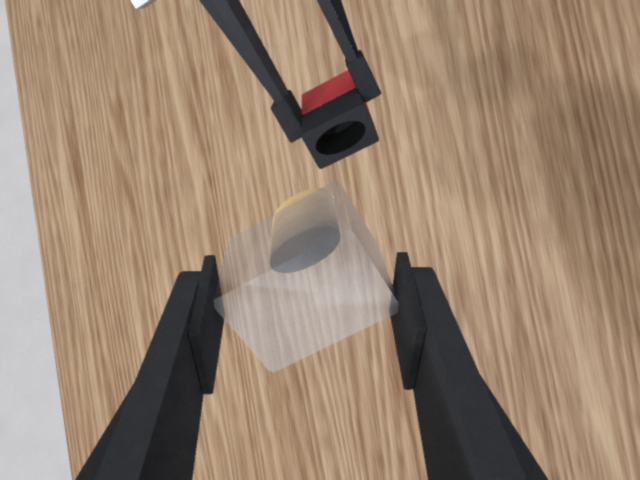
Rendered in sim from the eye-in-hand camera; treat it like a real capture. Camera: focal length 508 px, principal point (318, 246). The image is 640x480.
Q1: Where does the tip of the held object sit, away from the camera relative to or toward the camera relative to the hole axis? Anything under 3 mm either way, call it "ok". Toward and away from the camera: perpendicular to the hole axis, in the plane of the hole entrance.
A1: ok

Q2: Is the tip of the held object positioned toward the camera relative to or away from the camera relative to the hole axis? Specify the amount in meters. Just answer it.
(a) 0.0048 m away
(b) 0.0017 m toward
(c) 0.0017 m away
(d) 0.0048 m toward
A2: b

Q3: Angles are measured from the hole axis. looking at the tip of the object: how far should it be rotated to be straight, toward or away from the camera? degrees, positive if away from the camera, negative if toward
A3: -3°

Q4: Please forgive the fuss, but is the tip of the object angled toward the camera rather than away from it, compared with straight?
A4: No

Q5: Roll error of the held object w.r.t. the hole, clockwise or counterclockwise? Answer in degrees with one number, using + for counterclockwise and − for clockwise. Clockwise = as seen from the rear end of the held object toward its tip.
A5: 3

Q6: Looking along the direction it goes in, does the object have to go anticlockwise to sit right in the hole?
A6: No

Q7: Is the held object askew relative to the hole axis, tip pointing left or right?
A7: Left

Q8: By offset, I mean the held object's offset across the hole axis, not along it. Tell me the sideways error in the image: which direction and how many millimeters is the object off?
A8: Left, 15.5 mm

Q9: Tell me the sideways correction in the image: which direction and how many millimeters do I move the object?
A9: Right, 15.5 mm

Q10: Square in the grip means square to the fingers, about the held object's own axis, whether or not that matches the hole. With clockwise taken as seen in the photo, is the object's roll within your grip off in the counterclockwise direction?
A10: Yes

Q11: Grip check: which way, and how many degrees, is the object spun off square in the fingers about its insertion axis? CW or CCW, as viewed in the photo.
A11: CCW 30°

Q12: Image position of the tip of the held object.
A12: (302, 207)

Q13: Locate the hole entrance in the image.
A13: (340, 138)

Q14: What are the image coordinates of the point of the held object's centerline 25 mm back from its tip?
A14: (304, 248)

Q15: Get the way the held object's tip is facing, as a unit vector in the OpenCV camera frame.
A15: [-0.05, -0.50, 0.87]

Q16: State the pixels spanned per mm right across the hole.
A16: 2.5

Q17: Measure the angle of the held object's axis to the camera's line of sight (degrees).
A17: 25

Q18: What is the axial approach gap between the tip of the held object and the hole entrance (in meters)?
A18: 0.0591

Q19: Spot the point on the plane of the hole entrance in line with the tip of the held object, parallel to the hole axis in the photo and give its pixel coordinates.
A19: (301, 137)
